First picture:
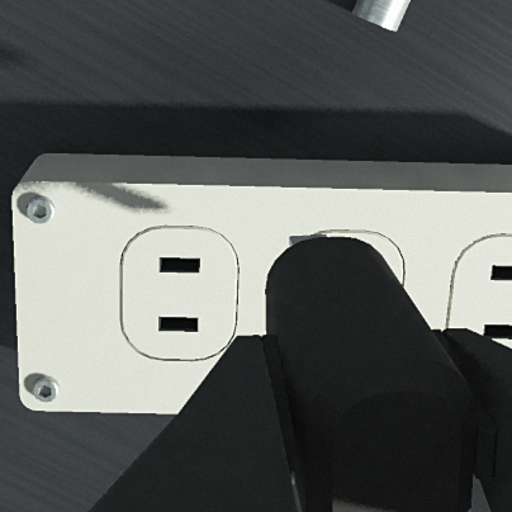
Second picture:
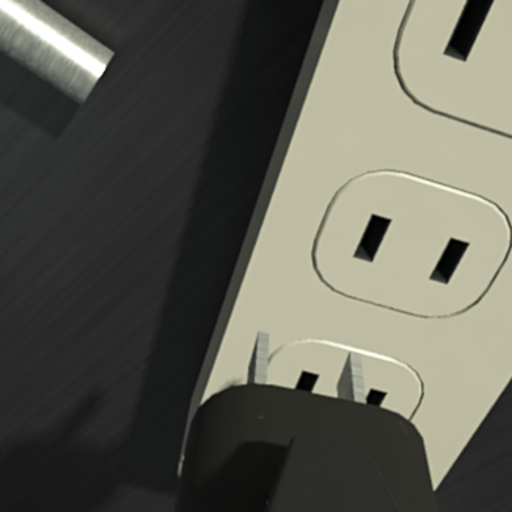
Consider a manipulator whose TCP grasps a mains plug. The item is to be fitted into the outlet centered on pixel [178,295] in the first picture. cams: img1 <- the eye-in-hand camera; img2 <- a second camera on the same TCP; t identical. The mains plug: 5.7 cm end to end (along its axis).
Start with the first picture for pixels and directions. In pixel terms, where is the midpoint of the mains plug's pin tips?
(307, 273)
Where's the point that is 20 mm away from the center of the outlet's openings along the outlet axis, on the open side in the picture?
(175, 343)
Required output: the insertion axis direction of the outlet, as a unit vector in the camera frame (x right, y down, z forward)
[0.00, -0.28, 0.96]
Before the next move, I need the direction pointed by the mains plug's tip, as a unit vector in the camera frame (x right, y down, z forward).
[-0.05, -0.28, 0.96]
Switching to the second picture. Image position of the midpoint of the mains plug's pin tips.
(303, 358)
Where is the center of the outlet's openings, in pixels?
(337, 397)
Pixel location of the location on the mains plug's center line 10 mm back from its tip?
(304, 406)
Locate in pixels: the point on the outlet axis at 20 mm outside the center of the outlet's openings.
(340, 485)
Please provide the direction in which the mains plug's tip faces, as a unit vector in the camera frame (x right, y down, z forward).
[0.02, -0.56, 0.83]
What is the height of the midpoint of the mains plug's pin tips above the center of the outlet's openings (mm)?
19
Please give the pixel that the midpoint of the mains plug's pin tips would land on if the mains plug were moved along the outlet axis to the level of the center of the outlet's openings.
(305, 278)
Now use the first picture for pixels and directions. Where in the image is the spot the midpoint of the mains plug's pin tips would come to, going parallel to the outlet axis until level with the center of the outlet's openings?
(295, 233)
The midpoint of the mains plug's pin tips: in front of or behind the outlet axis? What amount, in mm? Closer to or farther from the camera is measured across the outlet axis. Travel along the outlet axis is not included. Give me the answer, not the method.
11 mm in front
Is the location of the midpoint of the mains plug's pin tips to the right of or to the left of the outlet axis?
right
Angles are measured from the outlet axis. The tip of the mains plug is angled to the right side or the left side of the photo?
It is angled to the left side.
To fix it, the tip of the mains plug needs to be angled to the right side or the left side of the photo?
It needs to be angled to the right side.
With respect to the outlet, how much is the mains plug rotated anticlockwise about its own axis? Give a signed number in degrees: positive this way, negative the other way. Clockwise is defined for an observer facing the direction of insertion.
4
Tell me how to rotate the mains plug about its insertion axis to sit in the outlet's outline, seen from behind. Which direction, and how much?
Clockwise, 4 degrees
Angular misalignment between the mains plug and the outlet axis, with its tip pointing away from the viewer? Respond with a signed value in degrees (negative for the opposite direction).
0
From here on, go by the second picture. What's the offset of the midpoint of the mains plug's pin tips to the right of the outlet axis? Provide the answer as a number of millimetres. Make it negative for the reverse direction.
-5
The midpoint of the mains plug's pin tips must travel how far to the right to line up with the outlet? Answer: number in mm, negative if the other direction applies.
5
